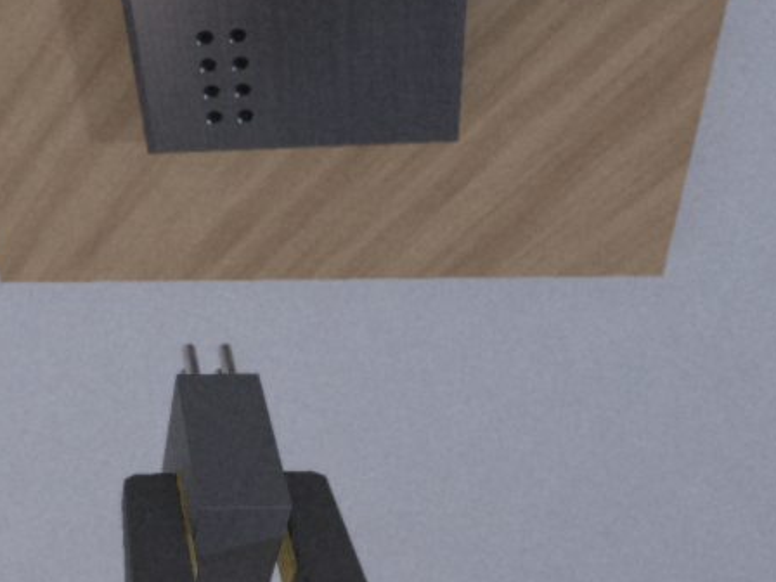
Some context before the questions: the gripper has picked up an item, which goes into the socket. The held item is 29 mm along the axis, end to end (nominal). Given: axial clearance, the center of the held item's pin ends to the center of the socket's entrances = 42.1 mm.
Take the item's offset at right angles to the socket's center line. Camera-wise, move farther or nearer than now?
Nearer
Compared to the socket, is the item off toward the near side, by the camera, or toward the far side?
Toward the far side, 25 mm.
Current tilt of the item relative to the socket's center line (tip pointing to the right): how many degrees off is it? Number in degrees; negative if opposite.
-13
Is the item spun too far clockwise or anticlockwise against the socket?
clockwise
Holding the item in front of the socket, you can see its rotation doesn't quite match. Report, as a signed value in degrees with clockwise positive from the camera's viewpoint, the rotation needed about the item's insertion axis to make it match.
-13 degrees
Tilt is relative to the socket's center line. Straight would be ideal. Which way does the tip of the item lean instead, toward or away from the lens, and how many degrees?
Away from the lens, 3°
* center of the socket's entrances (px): (226, 78)
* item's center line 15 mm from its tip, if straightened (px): (190, 472)
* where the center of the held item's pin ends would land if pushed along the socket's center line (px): (219, 198)
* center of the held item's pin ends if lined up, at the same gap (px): (205, 259)
